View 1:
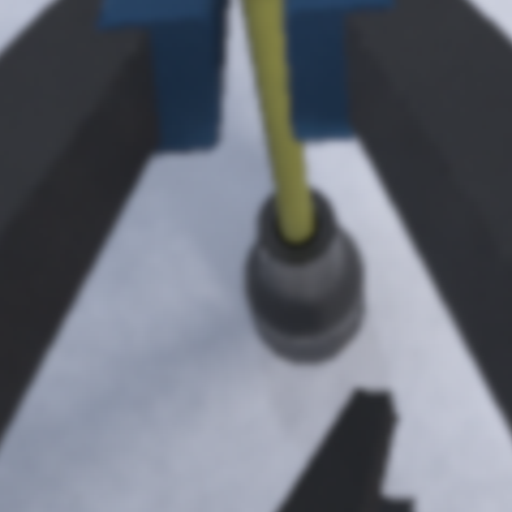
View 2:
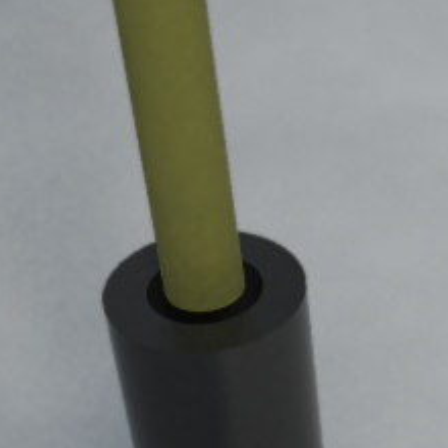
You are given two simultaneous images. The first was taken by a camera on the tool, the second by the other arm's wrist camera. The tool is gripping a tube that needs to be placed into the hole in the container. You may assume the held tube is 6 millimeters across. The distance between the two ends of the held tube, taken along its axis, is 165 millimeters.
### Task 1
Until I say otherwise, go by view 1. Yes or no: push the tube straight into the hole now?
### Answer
Yes. It's lined up and straight, so push it straight in.
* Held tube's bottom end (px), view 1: [296, 224]
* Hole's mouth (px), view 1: [296, 224]
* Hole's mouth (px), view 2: [205, 288]
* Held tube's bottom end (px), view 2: [204, 286]
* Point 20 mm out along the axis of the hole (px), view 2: [167, 50]
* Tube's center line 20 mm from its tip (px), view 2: [167, 48]
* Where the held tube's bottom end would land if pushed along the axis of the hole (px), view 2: [205, 288]
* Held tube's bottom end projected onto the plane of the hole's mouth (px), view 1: [296, 224]
